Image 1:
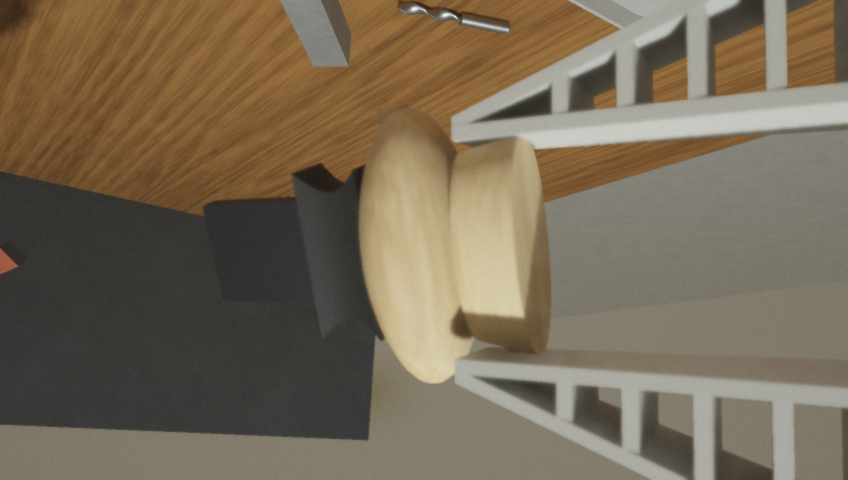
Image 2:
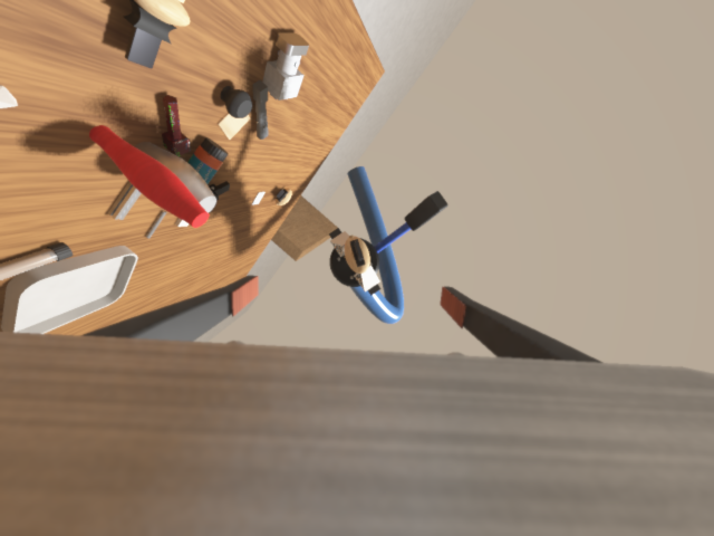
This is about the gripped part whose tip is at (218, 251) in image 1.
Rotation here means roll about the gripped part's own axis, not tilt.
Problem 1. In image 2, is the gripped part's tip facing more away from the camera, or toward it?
Toward
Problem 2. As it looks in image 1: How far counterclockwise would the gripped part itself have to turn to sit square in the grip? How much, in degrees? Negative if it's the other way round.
-17
